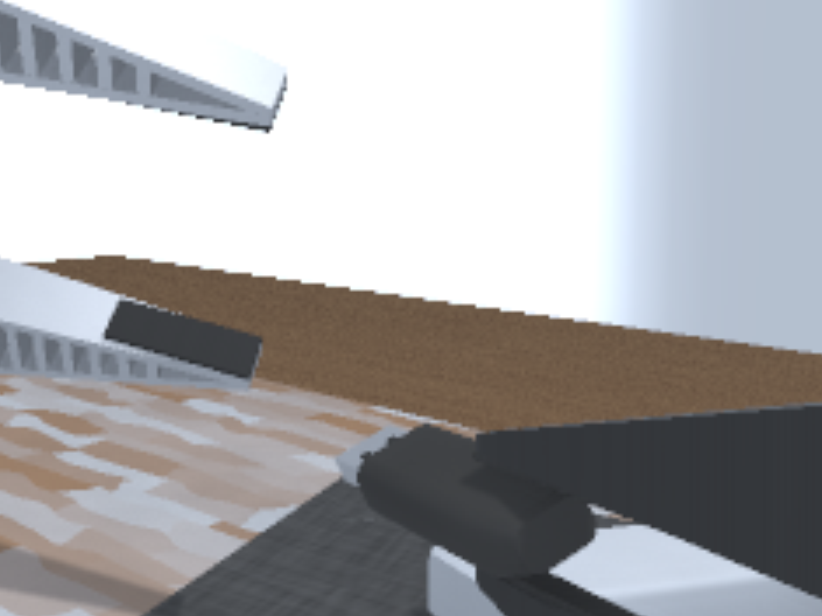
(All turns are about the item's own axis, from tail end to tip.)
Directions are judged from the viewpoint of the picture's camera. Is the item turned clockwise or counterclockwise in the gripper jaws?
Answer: Counterclockwise
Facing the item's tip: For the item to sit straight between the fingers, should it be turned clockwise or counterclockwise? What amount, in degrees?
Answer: 26° counterclockwise
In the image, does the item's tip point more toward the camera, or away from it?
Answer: Away
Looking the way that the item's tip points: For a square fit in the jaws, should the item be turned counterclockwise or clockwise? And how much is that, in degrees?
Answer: 26° clockwise
